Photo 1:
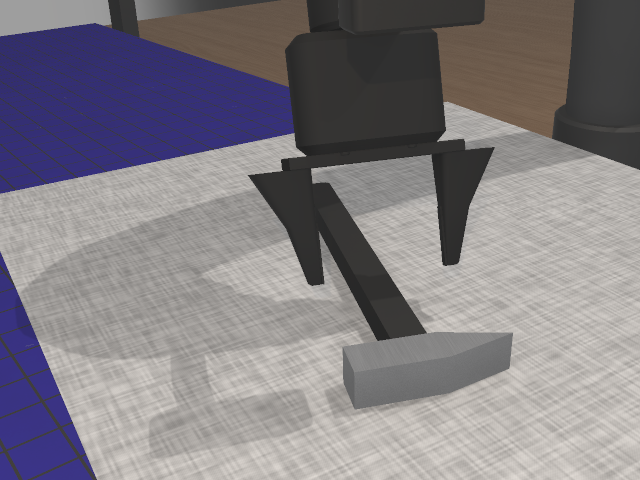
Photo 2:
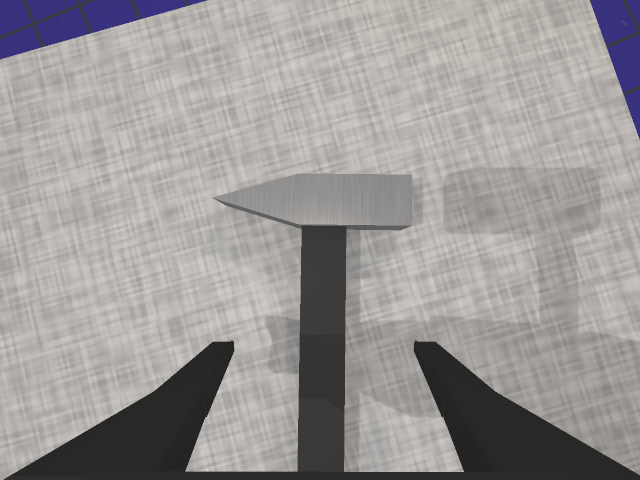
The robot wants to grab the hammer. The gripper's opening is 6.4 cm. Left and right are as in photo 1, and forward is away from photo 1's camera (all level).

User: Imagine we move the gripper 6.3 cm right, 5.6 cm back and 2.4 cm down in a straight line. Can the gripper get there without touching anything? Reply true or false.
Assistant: false
